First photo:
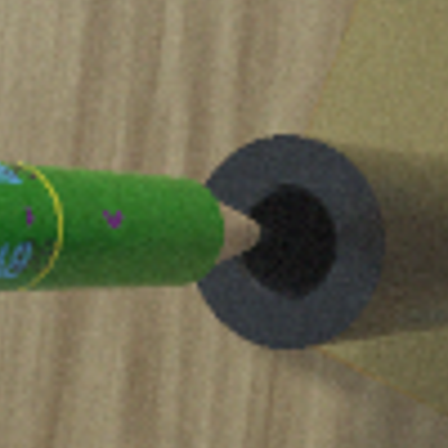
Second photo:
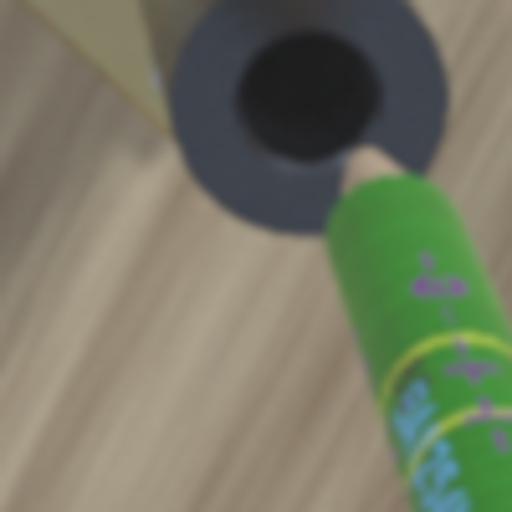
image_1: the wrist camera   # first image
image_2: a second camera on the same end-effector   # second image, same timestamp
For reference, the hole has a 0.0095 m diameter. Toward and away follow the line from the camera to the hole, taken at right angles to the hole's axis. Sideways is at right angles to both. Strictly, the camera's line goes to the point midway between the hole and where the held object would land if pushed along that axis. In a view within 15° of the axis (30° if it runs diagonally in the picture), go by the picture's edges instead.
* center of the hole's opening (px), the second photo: (309, 102)
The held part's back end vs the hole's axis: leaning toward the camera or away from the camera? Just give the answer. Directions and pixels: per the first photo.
away
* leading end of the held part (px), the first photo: (266, 233)
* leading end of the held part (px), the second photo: (358, 145)
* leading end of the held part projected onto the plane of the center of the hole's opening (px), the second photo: (339, 101)
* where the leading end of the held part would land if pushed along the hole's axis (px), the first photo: (303, 233)
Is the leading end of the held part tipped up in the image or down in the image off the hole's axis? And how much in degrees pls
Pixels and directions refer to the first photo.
1 degree down
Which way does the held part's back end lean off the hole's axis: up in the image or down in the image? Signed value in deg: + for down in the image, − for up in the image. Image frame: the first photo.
-1
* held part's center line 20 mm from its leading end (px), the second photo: (406, 269)
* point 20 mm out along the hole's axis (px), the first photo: (182, 243)
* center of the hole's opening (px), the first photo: (284, 242)
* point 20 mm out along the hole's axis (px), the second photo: (357, 221)
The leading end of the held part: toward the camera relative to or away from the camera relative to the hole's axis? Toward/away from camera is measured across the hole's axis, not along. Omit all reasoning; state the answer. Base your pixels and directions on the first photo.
toward
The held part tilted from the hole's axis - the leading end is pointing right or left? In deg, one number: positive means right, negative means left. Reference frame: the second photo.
1
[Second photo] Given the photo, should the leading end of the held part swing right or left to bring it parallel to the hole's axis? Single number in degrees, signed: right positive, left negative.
-1
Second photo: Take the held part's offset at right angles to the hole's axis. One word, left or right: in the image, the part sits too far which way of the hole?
right
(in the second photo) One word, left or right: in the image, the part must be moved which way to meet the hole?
left
